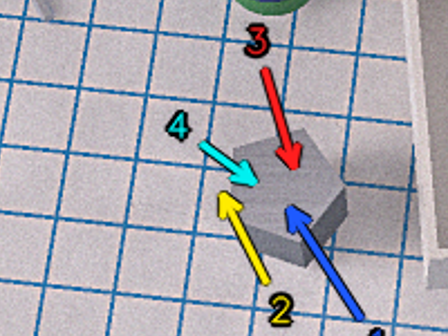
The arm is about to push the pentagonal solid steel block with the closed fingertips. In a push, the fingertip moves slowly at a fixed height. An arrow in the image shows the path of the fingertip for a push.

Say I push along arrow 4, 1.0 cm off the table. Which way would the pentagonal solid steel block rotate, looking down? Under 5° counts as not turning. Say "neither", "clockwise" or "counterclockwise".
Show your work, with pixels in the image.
The push goes from [203, 144] to [252, 181].
In the image, it goes mostly right.
The center of mass is at [286, 199]. Projected to the push's height, it's at [287, 207].
The push's line passes through the center of mass.
Pushing right, through the center of mass, slides it with almost no turn.
Answer: neither
